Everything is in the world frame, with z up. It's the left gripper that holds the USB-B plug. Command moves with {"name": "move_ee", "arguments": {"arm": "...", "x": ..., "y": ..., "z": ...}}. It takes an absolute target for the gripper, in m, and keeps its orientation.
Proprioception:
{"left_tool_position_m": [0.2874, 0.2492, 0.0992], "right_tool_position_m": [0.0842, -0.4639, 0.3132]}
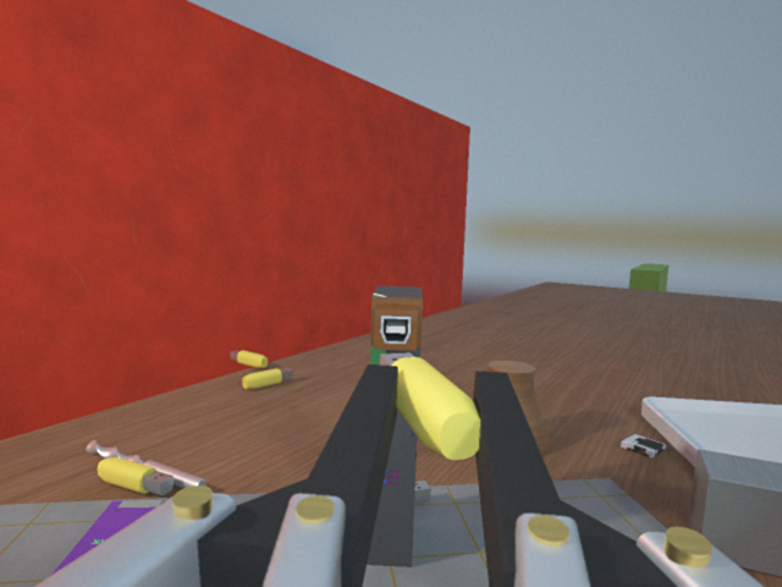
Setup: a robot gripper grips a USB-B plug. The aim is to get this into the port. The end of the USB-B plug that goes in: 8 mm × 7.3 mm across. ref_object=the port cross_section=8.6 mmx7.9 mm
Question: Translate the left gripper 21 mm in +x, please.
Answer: {"name": "move_ee", "arguments": {"arm": "left", "x": 0.3084, "y": 0.2492, "z": 0.0992}}
